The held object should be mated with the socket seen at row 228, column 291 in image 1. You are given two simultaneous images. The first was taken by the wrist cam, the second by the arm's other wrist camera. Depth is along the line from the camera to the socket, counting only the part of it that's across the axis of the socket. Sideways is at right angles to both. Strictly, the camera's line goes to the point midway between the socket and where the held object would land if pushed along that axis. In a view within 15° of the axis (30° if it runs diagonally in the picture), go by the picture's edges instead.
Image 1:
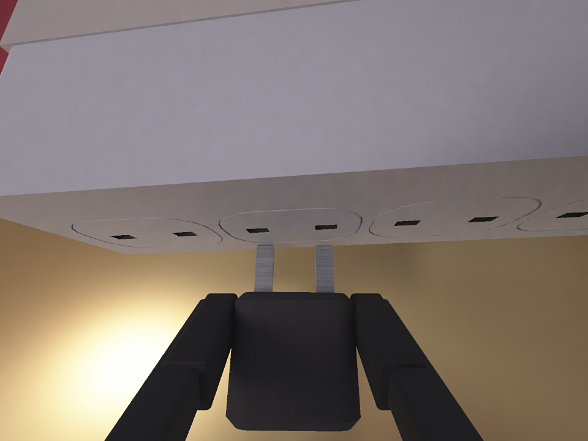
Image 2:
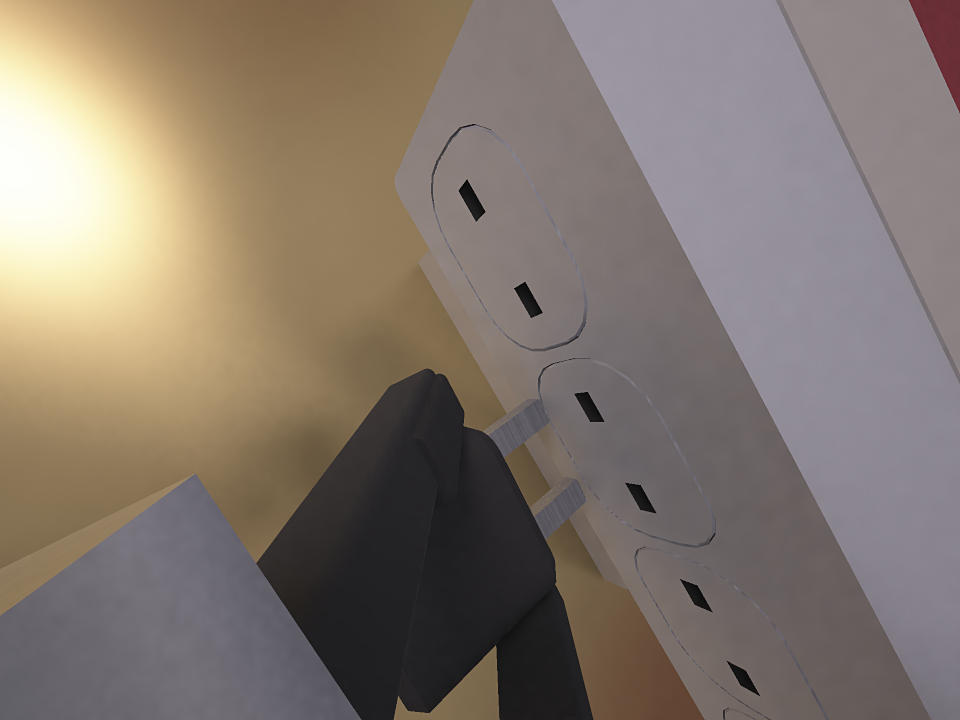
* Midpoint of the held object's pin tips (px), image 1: (294, 246)
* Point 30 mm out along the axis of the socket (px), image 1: (293, 329)
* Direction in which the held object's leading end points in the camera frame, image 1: [0.01, -0.93, 0.36]
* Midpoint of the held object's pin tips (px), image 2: (558, 449)
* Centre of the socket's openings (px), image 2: (615, 453)
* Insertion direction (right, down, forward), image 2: [0.77, -0.49, 0.41]
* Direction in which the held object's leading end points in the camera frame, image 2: [0.76, -0.47, 0.46]
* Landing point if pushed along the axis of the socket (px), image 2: (562, 445)
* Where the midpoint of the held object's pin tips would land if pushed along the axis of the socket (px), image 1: (294, 242)
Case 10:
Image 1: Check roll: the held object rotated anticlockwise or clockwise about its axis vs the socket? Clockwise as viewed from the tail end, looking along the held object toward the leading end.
Clockwise
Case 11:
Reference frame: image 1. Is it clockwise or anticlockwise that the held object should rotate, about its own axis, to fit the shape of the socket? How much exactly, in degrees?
Anticlockwise, 7 deg
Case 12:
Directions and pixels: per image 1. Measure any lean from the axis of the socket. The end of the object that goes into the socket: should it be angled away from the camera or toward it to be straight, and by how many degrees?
Toward the camera, 3°
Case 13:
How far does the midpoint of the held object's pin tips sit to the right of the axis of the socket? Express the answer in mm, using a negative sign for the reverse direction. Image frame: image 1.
1.0
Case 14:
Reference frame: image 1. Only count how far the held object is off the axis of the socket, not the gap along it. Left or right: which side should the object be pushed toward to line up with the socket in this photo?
left
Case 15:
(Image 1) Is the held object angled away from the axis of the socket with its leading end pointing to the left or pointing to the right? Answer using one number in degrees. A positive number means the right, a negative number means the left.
2
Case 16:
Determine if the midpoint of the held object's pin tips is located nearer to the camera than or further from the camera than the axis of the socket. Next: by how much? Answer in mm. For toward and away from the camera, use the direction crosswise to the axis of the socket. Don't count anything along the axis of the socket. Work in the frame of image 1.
Further, 18.0 mm
